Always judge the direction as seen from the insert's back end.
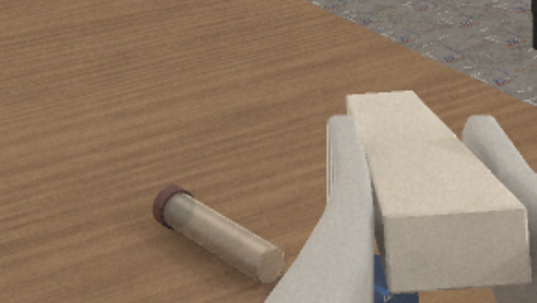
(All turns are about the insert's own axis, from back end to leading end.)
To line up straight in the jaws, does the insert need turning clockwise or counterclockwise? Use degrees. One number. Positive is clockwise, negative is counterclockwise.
4
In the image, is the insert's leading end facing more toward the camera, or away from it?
Away
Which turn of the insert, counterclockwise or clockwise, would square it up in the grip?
Clockwise
